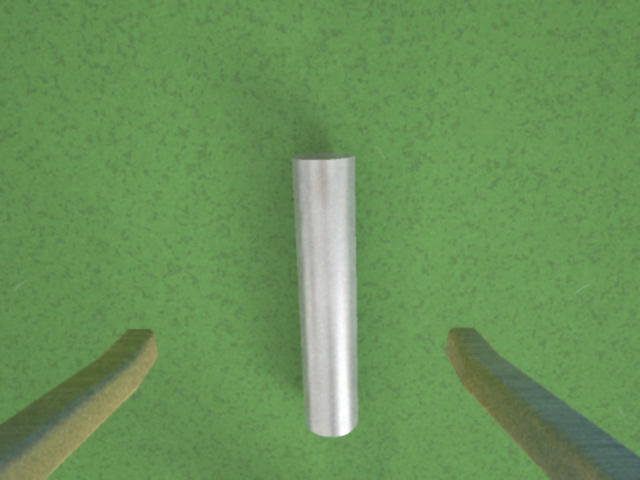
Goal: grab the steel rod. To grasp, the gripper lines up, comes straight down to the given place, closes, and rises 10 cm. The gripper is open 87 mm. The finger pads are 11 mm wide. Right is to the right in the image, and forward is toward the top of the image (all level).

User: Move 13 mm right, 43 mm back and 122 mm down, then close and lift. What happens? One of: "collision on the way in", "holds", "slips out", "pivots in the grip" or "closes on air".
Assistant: slips out

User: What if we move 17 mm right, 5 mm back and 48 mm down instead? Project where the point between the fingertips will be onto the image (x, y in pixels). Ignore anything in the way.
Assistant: [348, 293]

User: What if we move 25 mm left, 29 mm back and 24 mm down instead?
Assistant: [235, 384]

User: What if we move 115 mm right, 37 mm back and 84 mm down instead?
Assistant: [539, 325]

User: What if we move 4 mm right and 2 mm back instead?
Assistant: [314, 350]
